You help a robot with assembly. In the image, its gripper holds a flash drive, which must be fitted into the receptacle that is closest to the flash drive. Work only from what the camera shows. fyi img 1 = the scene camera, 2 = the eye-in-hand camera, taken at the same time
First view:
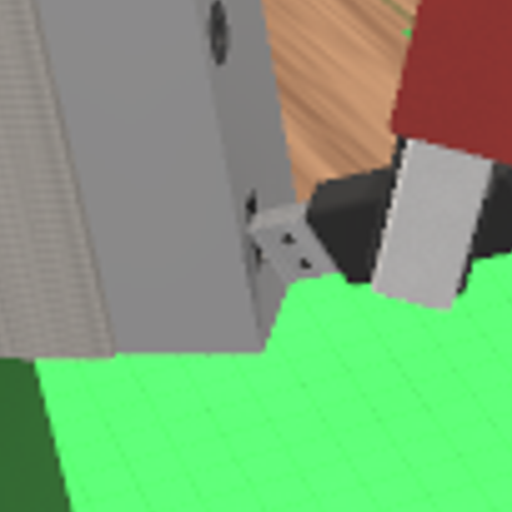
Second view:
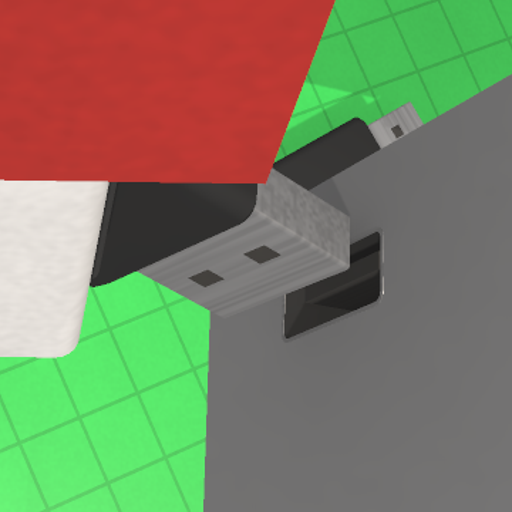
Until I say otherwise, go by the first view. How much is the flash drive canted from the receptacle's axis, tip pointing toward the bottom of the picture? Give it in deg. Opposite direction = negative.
+11
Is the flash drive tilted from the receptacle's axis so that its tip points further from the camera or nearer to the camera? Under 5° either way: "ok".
further
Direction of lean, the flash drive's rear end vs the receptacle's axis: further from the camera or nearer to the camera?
nearer
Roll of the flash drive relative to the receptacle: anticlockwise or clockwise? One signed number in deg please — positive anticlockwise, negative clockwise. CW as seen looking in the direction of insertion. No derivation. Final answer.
+9
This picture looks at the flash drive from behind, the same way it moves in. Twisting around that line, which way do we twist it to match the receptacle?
Clockwise.
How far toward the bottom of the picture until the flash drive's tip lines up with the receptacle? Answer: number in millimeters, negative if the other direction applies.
-2.9
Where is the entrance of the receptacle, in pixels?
(255, 230)
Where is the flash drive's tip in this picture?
(269, 249)
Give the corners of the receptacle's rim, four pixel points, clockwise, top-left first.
(252, 188), (265, 256), (258, 272), (245, 204)
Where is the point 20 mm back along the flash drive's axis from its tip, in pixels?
(376, 225)
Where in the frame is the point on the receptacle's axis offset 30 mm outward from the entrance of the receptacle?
(440, 231)
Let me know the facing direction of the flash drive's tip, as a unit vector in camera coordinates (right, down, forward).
[-0.92, 0.12, 0.38]
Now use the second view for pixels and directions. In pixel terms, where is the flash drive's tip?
(286, 269)
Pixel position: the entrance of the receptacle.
(330, 287)
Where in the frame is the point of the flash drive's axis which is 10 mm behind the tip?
(193, 216)
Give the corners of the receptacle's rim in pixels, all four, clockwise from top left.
(285, 276), (381, 229), (380, 299), (284, 340)
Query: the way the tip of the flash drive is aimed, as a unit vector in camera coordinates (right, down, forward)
[0.78, 0.35, 0.52]
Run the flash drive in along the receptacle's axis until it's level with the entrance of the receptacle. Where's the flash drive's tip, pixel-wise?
(312, 274)
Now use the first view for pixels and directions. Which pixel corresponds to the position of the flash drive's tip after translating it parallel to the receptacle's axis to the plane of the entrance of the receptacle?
(255, 249)
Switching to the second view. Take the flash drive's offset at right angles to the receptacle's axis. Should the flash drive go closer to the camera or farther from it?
Closer
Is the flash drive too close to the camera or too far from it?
Too far
